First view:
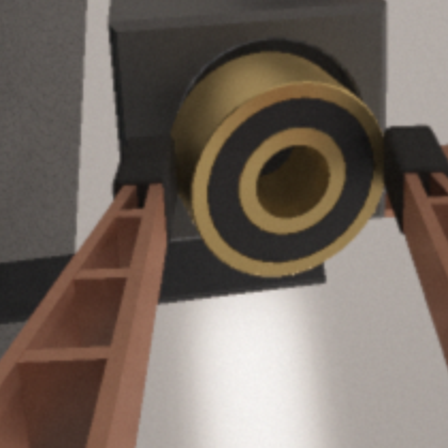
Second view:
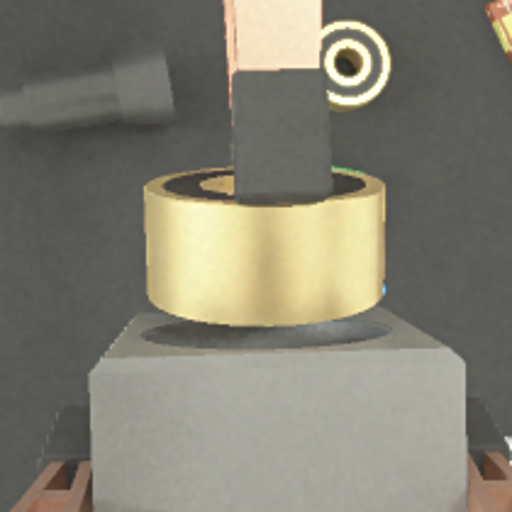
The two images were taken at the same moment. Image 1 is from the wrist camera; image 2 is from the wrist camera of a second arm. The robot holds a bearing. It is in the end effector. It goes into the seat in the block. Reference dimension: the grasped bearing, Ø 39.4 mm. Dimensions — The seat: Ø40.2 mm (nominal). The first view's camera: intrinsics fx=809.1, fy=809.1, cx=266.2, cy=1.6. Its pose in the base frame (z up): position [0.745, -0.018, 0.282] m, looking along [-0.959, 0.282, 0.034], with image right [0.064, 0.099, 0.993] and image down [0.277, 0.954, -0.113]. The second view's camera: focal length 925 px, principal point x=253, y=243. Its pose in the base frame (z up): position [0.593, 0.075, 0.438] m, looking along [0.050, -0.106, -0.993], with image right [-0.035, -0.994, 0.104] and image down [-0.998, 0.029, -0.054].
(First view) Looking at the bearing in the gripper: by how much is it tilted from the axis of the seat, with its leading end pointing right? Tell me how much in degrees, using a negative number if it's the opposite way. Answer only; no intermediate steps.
-11
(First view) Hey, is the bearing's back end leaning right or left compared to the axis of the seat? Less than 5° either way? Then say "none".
right
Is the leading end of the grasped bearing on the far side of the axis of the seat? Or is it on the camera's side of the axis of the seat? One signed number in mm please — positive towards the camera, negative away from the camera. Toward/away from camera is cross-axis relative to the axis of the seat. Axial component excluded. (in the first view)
1.0
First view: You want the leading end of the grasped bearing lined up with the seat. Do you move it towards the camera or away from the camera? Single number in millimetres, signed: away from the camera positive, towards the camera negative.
1.0
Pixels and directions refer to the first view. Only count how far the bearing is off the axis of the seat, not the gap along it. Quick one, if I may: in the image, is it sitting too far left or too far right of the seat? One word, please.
left
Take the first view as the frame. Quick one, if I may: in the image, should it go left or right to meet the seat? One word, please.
right
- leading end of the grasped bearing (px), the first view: x=261, y=143
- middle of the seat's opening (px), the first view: x=271, y=129
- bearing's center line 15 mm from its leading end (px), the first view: x=287, y=174
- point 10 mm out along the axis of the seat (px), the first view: x=279, y=149
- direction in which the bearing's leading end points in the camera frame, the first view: [-0.34, -0.24, 0.91]
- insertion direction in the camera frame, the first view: [-0.15, -0.27, 0.95]
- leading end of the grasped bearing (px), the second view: x=265, y=289
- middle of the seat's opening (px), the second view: x=266, y=330
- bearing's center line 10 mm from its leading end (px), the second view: x=264, y=231
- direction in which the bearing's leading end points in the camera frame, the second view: [0.01, 0.97, 0.23]
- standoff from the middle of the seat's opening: 6.5 mm
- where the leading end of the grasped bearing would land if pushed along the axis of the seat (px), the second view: x=266, y=327
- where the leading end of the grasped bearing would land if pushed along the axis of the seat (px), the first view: x=257, y=130
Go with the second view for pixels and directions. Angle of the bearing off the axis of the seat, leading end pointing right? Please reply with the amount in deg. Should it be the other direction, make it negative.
-1
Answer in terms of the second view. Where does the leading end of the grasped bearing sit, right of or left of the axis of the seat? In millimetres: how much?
0.0 mm
